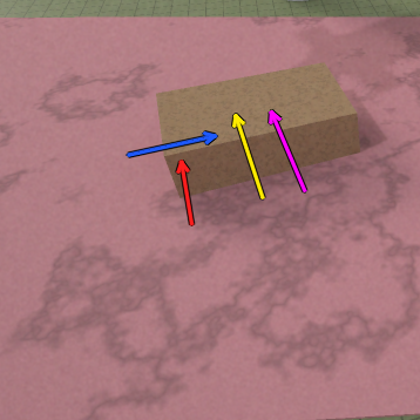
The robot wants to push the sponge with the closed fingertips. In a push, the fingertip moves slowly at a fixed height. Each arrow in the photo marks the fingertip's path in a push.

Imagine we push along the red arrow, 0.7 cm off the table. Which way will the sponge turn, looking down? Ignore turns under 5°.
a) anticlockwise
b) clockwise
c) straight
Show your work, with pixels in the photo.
The push goes from [191, 224] to [181, 162].
In the photo, it goes mostly up.
The center of mass is at [259, 123]. Projected to the push's height, it's at [261, 133].
The push's line passes left of the center of mass.
Pushing up, left of the center of mass, turns it clockwise.
Answer: b
